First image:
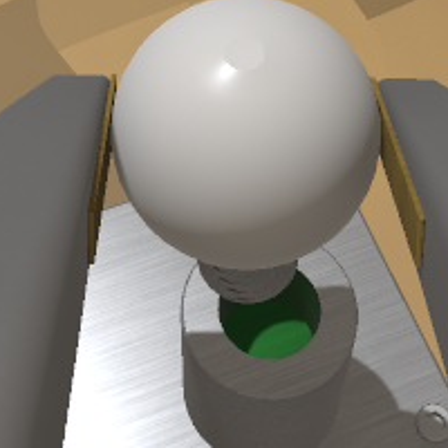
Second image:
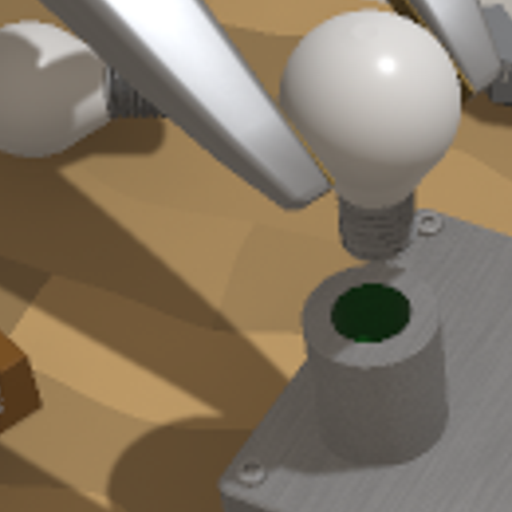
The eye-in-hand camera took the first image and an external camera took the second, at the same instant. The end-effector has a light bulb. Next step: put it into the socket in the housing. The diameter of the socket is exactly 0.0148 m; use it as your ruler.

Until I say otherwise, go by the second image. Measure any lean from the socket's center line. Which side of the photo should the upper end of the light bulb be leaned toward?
The left.
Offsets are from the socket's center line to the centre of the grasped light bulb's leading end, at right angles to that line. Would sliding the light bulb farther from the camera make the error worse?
Yes
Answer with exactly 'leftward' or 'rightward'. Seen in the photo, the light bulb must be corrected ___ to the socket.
leftward
